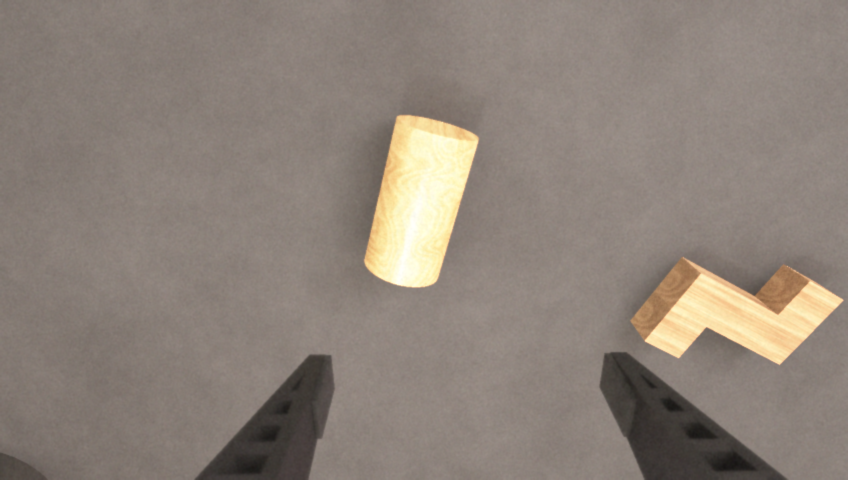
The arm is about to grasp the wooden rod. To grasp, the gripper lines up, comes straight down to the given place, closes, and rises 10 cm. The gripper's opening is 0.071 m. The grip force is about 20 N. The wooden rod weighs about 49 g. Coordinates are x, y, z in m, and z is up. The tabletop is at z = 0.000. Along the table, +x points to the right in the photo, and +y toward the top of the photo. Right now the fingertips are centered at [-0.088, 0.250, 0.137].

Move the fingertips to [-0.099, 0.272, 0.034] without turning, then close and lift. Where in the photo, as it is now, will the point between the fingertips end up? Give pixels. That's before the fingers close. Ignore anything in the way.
[425, 182]

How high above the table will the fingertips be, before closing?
0.034 m

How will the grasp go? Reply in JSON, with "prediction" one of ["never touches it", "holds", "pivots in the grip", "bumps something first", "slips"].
{"prediction": "slips"}

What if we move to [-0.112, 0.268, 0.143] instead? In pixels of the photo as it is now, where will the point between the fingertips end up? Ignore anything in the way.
[371, 327]

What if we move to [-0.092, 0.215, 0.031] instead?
[440, 291]
